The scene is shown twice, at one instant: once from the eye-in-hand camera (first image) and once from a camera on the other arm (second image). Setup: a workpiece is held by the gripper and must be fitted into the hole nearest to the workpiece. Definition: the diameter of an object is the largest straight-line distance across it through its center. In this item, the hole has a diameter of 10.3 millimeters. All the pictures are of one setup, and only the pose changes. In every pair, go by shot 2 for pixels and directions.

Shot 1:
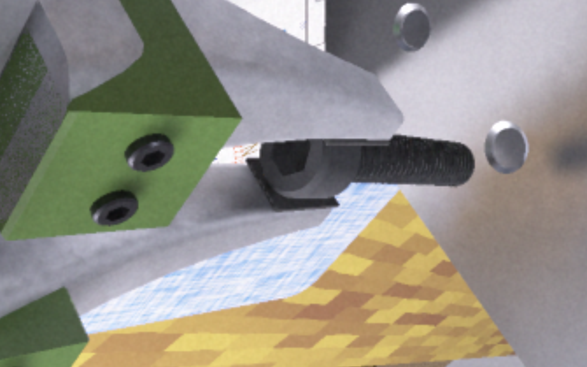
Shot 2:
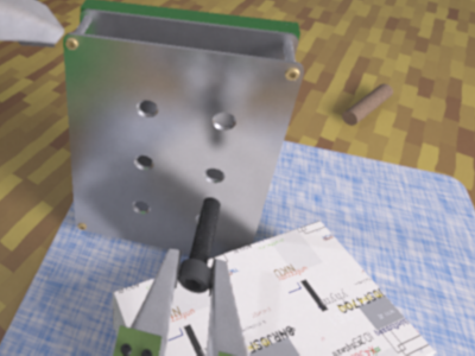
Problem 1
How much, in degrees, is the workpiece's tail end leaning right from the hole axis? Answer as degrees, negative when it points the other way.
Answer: -7
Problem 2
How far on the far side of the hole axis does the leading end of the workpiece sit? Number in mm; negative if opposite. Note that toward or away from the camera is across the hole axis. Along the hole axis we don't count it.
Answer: -4.5

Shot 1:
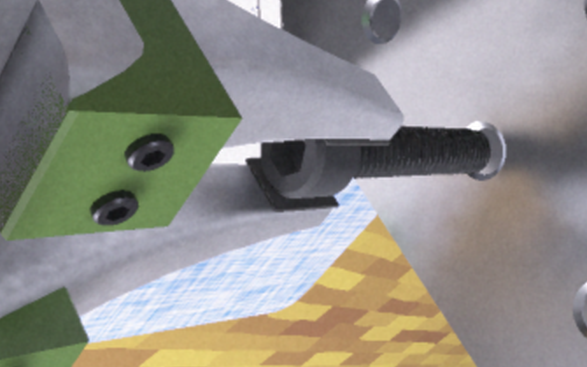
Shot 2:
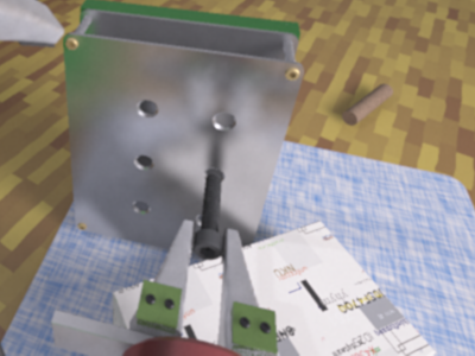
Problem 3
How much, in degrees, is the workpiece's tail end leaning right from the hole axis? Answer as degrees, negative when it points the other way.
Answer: 0
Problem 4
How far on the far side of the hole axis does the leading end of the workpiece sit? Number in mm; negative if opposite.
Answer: 0.0

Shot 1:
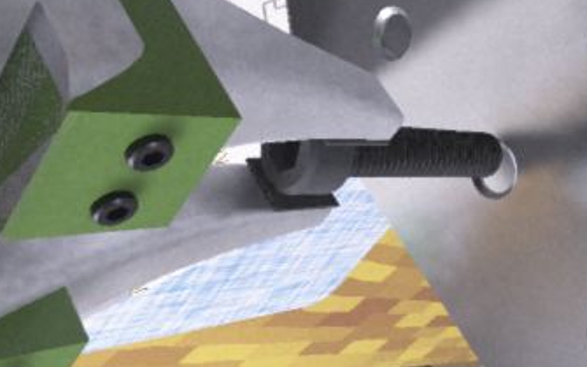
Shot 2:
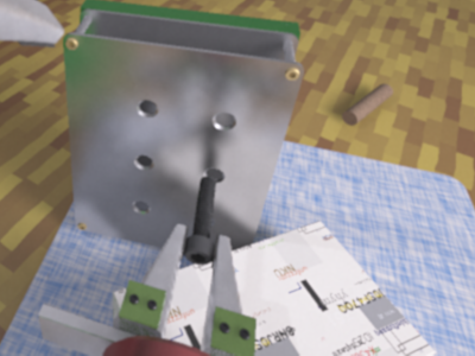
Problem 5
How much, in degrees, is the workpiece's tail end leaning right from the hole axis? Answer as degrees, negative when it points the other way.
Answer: -2
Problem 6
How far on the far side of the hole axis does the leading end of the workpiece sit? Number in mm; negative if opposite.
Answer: 1.7

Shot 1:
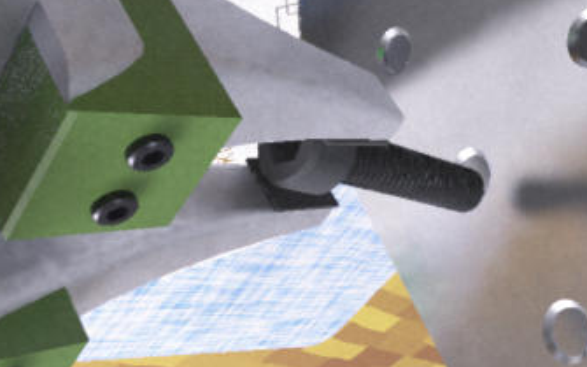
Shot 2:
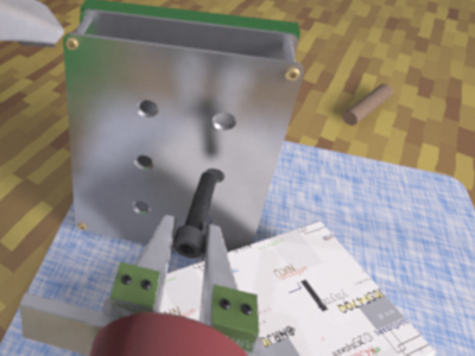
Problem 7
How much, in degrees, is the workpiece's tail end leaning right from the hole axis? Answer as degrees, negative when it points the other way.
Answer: -8
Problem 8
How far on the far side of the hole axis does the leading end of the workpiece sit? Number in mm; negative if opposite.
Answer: -8.7

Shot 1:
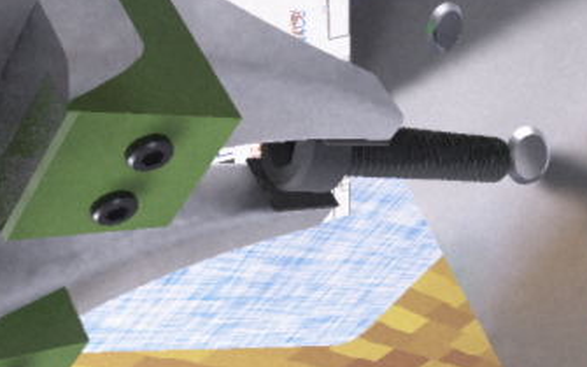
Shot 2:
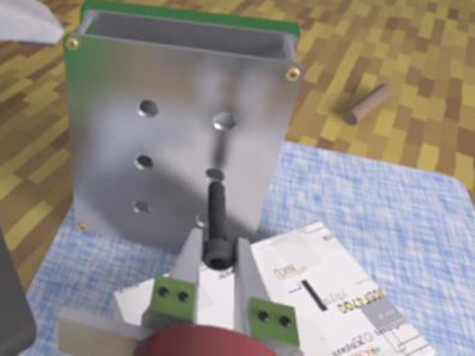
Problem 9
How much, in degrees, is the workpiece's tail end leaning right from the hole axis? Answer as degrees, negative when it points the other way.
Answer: 4
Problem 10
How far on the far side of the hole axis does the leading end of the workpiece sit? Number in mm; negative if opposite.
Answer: -1.0
